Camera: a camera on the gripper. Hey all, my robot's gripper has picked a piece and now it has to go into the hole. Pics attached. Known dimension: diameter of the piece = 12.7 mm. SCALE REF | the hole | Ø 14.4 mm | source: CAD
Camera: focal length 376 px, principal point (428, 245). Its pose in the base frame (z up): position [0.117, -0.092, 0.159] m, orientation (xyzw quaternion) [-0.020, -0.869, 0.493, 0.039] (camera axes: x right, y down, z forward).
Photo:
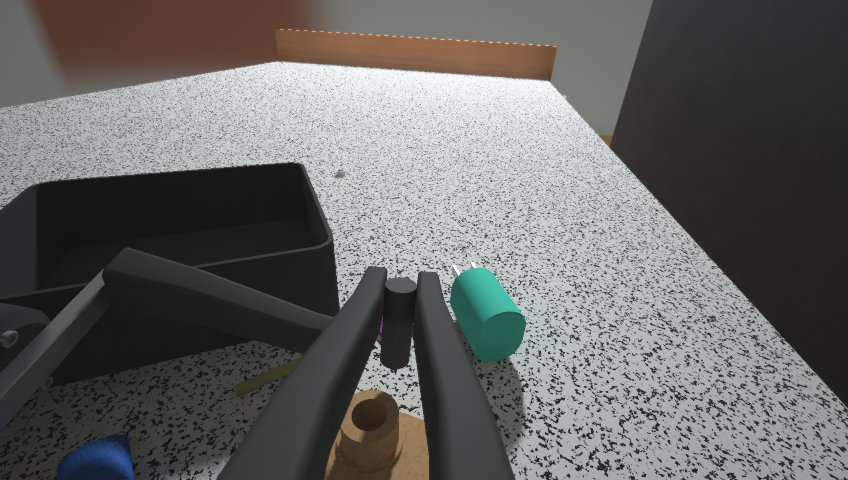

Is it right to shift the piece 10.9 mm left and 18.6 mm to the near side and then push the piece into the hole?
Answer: No. Tilt the piece's top 4° left and 8° to the near side, pivoting on its bottom. Then make that move, and slide it straight in.
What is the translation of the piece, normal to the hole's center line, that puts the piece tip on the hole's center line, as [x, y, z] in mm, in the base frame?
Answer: [10.0, 19.1, 0.0]
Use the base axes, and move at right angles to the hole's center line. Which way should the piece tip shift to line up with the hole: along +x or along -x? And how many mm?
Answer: +x, 10.0 mm
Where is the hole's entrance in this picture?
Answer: (369, 414)
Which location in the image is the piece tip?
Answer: (394, 359)
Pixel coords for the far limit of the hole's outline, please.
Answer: (369, 398)
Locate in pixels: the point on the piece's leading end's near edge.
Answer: (395, 369)
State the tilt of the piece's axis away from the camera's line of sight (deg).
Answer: 50°
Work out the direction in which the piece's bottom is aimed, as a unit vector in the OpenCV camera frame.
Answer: [-0.10, 0.92, 0.38]
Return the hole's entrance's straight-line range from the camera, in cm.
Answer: 16.7 cm
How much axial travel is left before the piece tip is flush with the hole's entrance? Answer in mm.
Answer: 10.1 mm
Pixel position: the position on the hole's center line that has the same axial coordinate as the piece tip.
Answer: (368, 397)
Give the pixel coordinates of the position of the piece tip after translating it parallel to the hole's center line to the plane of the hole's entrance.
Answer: (394, 375)
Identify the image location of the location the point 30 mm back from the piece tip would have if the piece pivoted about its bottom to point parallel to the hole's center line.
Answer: (395, 305)
